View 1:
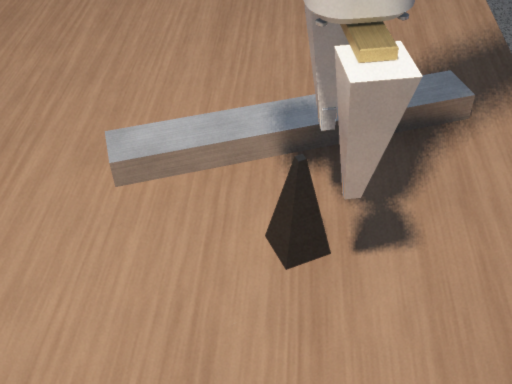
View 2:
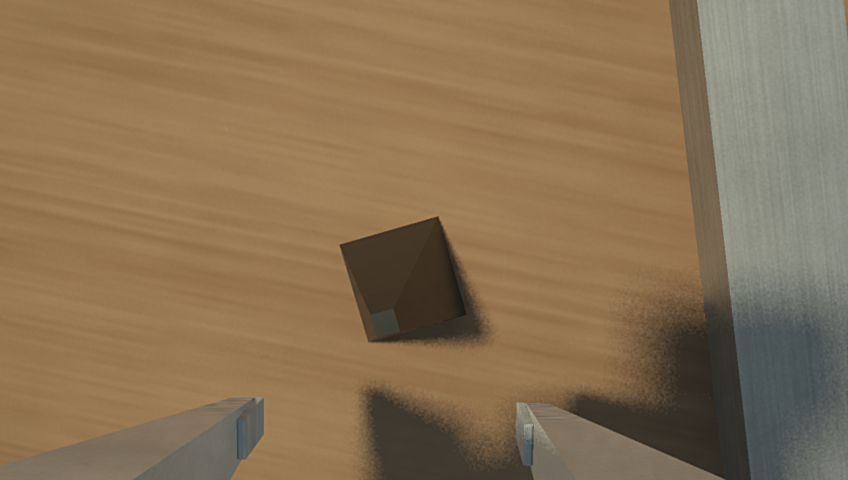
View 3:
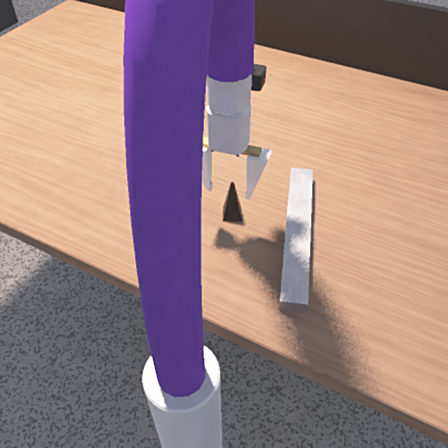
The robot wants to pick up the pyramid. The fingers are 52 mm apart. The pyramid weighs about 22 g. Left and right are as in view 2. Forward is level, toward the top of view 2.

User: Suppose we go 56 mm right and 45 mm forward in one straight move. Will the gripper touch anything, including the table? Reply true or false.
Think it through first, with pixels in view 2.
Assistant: Path of the gripper's tip: (389, 418) to (666, 201)
Height above the table: 64 mm to 64 mm
After 28 mm, a finger hits the pyramid at (369, 313).
Answer: true
